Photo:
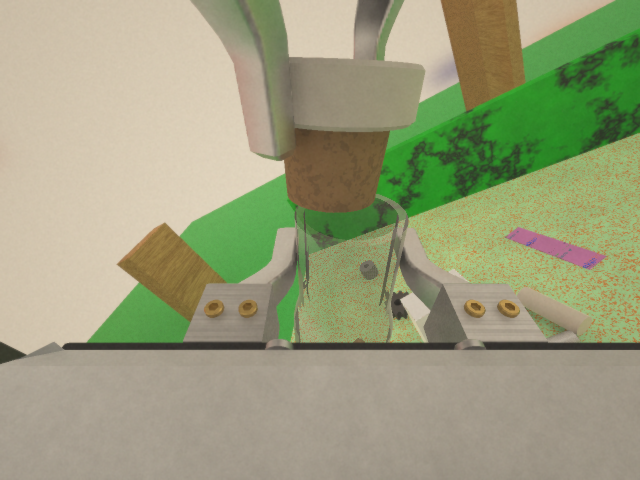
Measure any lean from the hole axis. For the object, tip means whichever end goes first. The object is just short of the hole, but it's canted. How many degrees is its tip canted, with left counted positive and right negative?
+2°

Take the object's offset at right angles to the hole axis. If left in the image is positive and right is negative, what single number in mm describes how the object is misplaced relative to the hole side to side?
+6 mm

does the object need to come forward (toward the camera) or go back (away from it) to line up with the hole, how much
forward, 3 mm

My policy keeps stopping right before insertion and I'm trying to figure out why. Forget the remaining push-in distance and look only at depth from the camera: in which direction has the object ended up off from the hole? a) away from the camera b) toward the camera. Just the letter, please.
a

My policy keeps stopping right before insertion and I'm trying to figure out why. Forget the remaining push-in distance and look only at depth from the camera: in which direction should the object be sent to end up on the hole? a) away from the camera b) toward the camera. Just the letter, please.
b

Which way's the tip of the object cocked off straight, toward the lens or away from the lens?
Toward

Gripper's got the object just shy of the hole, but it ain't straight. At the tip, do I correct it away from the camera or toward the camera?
Away

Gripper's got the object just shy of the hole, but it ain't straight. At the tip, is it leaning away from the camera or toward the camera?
Toward
